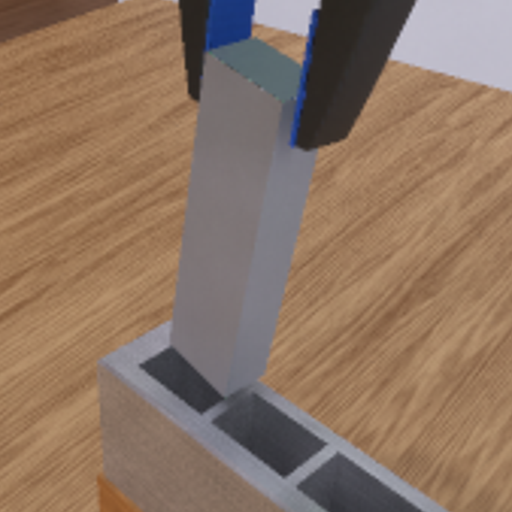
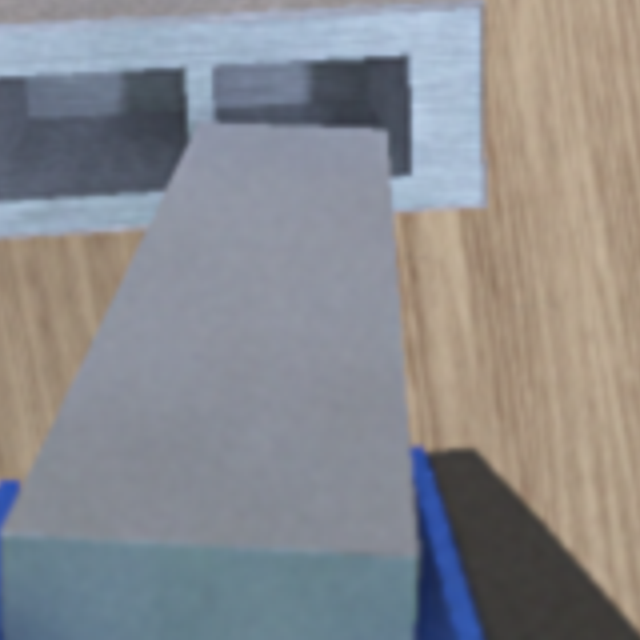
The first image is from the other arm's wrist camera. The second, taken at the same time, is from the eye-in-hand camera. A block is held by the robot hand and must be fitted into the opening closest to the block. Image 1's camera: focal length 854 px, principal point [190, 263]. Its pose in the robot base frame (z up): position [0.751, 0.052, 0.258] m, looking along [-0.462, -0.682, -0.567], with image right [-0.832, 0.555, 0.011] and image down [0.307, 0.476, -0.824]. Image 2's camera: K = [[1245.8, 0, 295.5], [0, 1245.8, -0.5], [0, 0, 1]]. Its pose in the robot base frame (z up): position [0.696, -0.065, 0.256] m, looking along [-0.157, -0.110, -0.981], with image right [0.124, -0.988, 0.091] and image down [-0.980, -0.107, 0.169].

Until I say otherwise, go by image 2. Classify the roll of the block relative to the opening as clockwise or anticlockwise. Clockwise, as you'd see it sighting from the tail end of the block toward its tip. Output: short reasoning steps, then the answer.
Across its tip, its midline runs from [198, 176] to [384, 184]
Matched to the opening, that would run from [198, 181] to [384, 178]
So it's rolled about 4° clockwise
Answer: clockwise

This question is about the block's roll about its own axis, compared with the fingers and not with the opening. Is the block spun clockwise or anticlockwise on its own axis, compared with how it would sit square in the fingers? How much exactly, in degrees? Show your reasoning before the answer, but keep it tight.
Across its tip, its midline runs from [198, 176] to [384, 184]
Square in the fingers, that would run from [198, 182] to [384, 178]
So it's rolled about 4° clockwise
Answer: clockwise, 4°

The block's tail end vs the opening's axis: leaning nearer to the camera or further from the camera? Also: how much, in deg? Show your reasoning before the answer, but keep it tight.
Tip at [291, 180]
50 mm back along its center line: [257, 370]
If it were straight, that would be at [345, 370]
The difference has a component of 25.9 px nearer to the camera
At about 11.38 px/mm, that's 25.9 / 11.38 = 2.3 mm
Its tail end leans asin(2.3 / 50) = 3° that way, so its tip points further from the camera
Answer: nearer, 3°

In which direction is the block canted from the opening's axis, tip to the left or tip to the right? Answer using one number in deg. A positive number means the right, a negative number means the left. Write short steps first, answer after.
Tip at [291, 180]
50 mm back along its center line: [257, 370]
If it were straight, that would be at [345, 370]
The difference has a component of 83.3 px to the left
At about 12.28 px/mm, that's 83.3 / 12.28 = 6.8 mm
Its tail end leans asin(6.8 / 50) = 8° that way, so its tip points to the right
Answer: +8

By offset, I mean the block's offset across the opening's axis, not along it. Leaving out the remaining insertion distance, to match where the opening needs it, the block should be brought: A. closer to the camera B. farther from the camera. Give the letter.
A

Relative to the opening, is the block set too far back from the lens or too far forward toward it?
Too far back from the lens, 4.8 mm.
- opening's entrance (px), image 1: [190, 375]
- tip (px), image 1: [216, 359]
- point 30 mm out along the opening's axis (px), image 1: [191, 282]
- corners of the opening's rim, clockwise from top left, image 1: [137, 365], [180, 340], [245, 385], [200, 414]
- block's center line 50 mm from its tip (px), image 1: [243, 206]
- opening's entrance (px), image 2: [313, 121]
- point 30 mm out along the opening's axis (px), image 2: [345, 200]
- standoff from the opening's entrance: 4.3 mm
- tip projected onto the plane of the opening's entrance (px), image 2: [288, 169]
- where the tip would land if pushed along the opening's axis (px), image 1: [215, 371]
